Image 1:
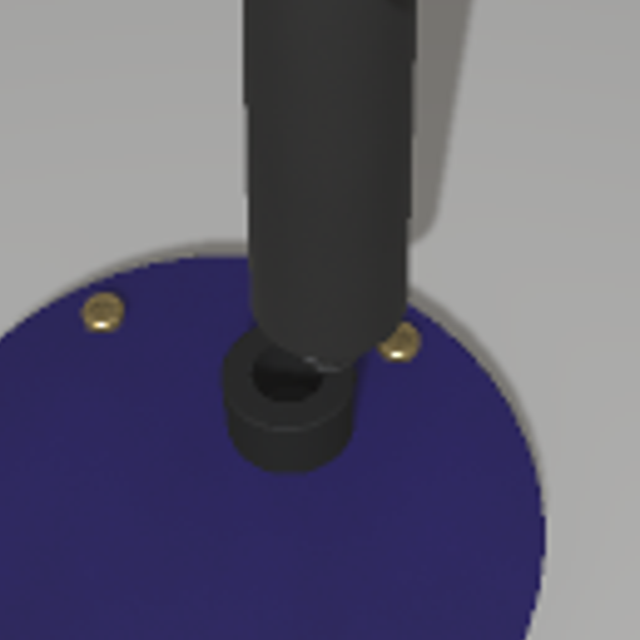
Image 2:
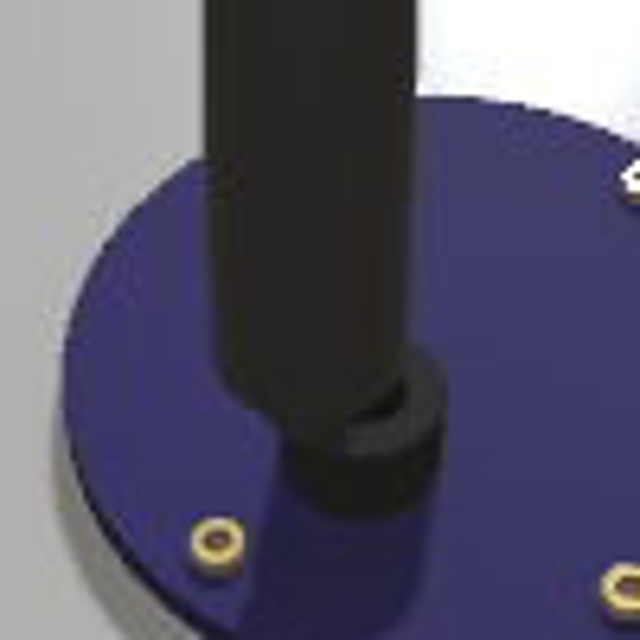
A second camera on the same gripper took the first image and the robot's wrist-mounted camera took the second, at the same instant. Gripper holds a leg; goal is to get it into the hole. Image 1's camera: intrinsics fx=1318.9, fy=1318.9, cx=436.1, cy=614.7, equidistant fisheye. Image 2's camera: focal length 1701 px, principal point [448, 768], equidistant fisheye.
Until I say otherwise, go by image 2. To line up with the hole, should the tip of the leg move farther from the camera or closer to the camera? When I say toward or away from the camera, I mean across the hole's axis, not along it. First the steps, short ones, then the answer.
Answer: Image 2: tip at [309, 409], hole at [362, 388]
Image 1: tip at [329, 344], hole at [288, 372]
Let g be the gap along the axis, d the offset away from image 2's camera, and s the offset to the right in image 2
s ≈ -5.8 mm
In image 2 it looks -2.5 mm out along the axis: 0.62 g + 0.78 d + 0.02 s = -2.5
In image 1 it looks 3.5 mm out along the axis: 0.56 g - 0.83 d + 0.07 s = 3.5
Solving: g = 1.1 mm, d = -3.9 mm
Answer: Farther
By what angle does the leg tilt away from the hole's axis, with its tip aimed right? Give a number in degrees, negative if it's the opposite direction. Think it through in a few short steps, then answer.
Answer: Tip at [309, 409]
50 mm back along its center line: [309, 67]
If it were straight, that would be at [309, 67]
The difference has a component of 0.0 px left
At about 11.41 px/mm, that's 0.0 / 11.41 = 0.0 mm
Its tail end leans asin(0.0 / 50) = 0° that way
Answer: 0
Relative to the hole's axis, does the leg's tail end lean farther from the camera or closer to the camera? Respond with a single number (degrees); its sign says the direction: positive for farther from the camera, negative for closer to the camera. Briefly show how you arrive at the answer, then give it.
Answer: Tip at [309, 409]
50 mm back along its center line: [309, 67]
If it were straight, that would be at [309, 67]
The difference has a component of 0.0 px closer to the camera
At about 7.25 px/mm, that's 0.0 / 7.25 = 0.0 mm
Its tail end leans asin(0.0 / 50) = 0° that way
Answer: 0
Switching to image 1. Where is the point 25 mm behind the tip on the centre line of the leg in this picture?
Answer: [329, 232]
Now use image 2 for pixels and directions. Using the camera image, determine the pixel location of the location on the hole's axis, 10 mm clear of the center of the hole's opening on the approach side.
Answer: [364, 331]
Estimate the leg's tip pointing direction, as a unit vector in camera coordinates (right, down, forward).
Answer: [-0.06, 0.43, 0.90]
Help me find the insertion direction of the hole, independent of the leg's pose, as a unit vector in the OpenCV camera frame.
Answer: [-0.06, 0.43, 0.90]
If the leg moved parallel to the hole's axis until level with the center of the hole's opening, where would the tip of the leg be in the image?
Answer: [309, 416]
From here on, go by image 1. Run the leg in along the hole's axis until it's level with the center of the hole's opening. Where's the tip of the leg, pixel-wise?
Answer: [329, 349]
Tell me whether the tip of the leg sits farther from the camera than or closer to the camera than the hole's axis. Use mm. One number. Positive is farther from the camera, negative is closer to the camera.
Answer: 3.6
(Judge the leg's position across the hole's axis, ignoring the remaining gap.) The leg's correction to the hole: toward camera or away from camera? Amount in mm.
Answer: Toward camera, 3.6 mm.
